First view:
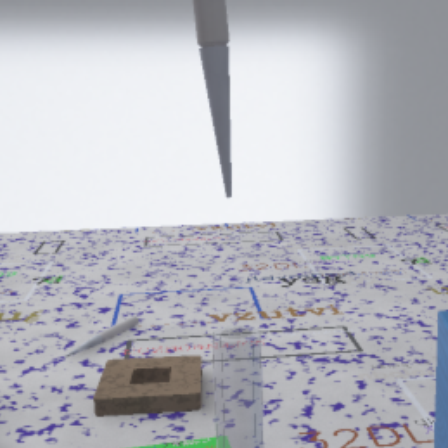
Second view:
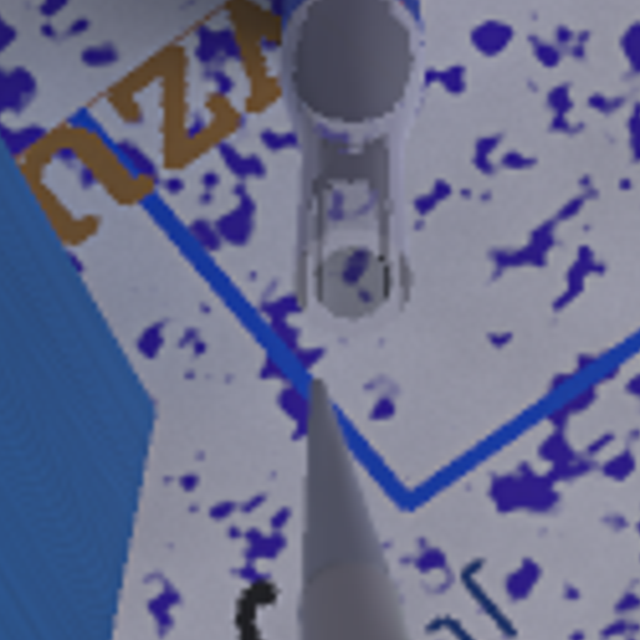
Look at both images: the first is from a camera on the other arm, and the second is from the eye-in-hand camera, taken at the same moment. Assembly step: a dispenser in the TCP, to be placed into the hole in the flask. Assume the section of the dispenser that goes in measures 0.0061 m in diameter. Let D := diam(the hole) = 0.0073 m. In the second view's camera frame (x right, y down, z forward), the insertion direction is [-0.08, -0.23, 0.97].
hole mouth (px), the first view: (236, 333)
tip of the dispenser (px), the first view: (229, 197)
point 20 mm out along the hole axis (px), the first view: (234, 246)
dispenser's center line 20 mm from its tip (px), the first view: (219, 100)
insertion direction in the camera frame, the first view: [0.01, 0.98, 0.21]
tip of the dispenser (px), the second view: (317, 385)
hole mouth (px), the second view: (352, 283)
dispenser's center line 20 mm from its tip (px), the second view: (336, 517)
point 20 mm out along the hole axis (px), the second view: (352, 380)
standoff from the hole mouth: 32.0 mm
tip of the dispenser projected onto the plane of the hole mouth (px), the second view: (323, 228)
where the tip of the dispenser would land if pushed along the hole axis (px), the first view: (233, 342)
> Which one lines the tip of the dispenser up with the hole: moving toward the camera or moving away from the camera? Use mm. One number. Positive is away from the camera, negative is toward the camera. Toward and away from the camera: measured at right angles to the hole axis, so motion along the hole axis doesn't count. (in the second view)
5.4
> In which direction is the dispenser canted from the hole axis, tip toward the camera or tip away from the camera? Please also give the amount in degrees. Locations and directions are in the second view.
0 degrees
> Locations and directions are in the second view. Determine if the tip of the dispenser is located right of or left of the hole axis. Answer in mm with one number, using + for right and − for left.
-2.8
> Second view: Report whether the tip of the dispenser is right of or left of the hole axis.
left
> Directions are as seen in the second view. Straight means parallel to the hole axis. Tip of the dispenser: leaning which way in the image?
Left
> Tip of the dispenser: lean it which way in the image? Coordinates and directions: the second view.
Right
